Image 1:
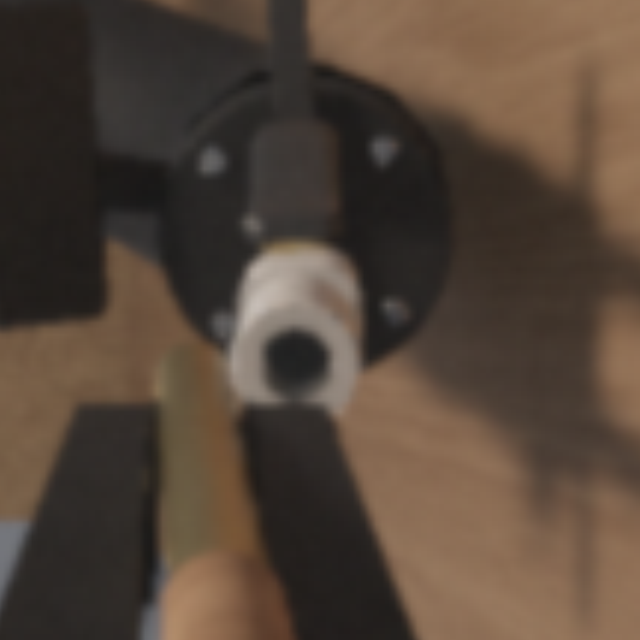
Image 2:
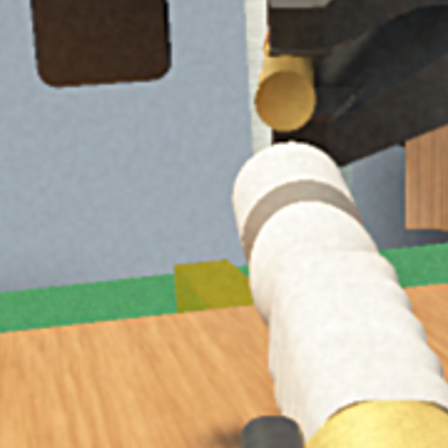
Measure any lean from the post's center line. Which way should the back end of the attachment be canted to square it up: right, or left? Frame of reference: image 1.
It should be canted left.
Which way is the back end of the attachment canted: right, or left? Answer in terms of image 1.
It's canted right.
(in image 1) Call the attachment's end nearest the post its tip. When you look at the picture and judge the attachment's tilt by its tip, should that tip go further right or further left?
The tip should go further right.
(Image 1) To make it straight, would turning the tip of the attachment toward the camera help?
No
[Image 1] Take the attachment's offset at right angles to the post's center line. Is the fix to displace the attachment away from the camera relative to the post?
No
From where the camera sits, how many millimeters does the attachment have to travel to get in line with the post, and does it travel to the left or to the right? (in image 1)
10.9 mm, to the left
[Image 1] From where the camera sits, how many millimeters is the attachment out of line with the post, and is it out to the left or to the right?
10.9 mm, to the right
